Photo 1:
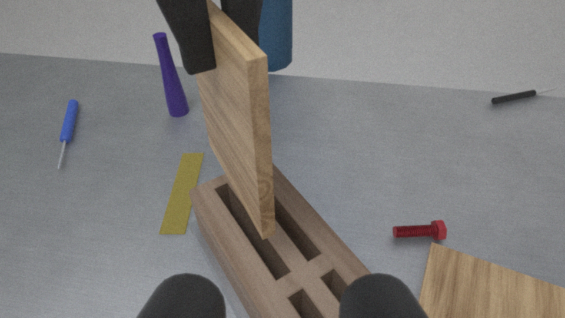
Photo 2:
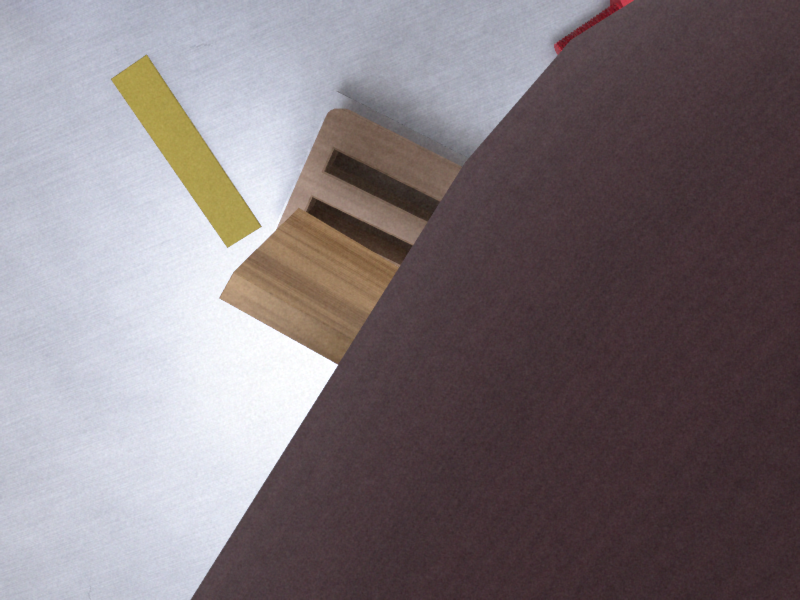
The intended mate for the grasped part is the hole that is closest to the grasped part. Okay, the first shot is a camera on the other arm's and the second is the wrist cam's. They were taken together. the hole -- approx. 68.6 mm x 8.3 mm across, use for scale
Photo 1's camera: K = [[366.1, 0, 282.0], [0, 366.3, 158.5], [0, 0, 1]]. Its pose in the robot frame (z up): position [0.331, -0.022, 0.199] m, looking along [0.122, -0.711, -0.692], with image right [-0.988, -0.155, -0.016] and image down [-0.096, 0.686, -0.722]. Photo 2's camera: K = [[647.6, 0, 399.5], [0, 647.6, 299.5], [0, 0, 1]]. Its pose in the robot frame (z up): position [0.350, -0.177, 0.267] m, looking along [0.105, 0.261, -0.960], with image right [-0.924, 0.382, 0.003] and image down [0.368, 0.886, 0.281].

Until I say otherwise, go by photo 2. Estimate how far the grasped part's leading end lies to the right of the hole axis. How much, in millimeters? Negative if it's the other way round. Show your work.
Leading end at (387,270), hole at (395,250)
Gap along the axis ≈ 30.5 mm
Pushed straight in, it lands at (388,250)
Its miss has a component of 6.9 px to the left
Scale that way ≈ 2.8 px/mm
Offset = 6.9 / 2.8 = 2.5 mm
=> -2.5
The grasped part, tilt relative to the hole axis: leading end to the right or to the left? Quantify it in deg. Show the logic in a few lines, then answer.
Leading end at (387,270)
20 mm back along its center line: (385,287)
If it were straight, that would be at (385,287)
The difference has a component of 0.0 px to the right
At about 3.54 px/mm, that's 0.0 / 3.54 = 0.0 mm
Its back end leans asin(0.0 / 20) = 0° that way
=> 0°
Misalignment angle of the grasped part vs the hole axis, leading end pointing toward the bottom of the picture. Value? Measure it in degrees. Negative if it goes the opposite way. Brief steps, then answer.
Leading end at (387,270)
20 mm back along its center line: (385,287)
If it were straight, that would be at (385,287)
The difference has a component of 0.1 px toward the top of the picture
At about 3.41 px/mm, that's 0.1 / 3.41 = 0.0 mm
Its back end leans asin(0.0 / 20) = 0° that way
=> 0
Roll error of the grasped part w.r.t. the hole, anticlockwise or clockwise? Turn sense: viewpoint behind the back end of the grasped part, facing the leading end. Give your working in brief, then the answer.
Across its leading end, its midline runs from (294,215) to (475,323)
Matched to the hole, that would run from (289,224) to (480,315)
So it's rolled about 5° clockwise
=> clockwise
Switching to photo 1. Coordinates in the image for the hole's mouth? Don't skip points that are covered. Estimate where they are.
(248,225)
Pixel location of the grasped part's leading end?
(239,184)
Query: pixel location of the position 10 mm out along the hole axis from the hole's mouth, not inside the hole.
(247,213)
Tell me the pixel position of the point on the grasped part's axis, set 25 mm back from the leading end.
(233,145)
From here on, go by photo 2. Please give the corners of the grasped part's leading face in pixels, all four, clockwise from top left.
(298,207), (480,315), (470,331), (289,224)
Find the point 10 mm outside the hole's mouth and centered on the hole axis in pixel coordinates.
(395,256)
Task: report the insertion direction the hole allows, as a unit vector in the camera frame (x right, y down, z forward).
[0.00, -0.28, 0.96]
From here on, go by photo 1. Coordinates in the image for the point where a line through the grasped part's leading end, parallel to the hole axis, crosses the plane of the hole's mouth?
(244,223)
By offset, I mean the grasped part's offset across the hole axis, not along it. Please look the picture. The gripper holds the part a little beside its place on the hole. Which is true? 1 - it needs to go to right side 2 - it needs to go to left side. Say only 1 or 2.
1
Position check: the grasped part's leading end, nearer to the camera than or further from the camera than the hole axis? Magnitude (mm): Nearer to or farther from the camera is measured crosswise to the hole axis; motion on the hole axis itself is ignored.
1.5 mm further
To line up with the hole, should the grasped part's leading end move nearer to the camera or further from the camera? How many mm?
1.5 mm nearer
